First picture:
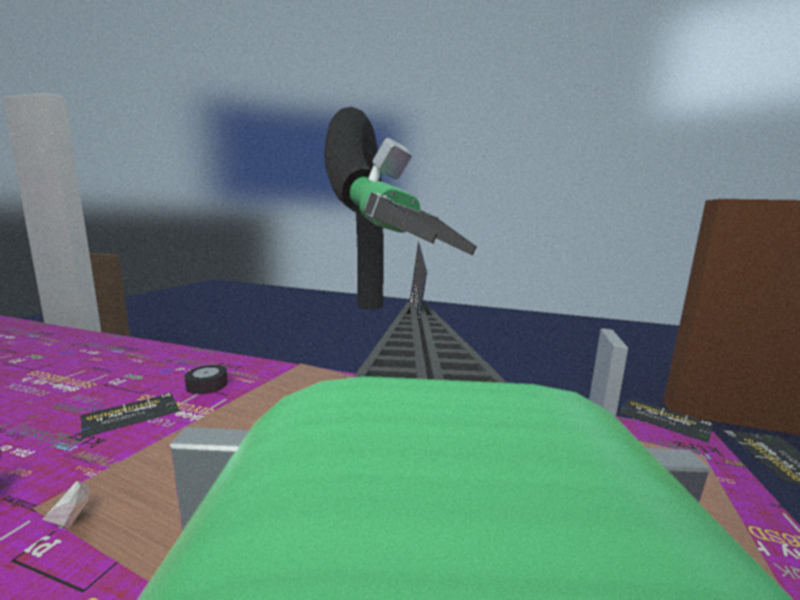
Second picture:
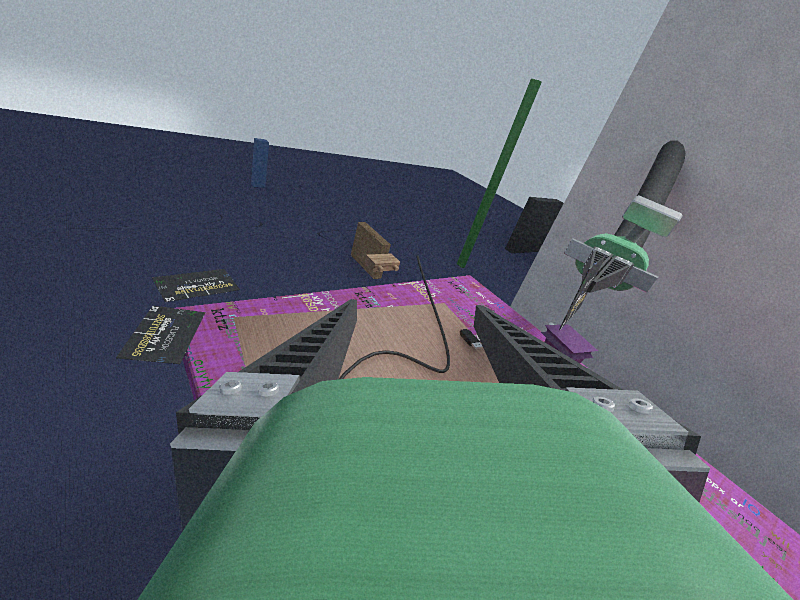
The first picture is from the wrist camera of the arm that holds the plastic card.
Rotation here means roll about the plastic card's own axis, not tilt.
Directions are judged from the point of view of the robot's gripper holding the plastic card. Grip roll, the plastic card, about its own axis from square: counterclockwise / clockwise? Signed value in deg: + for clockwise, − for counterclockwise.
5
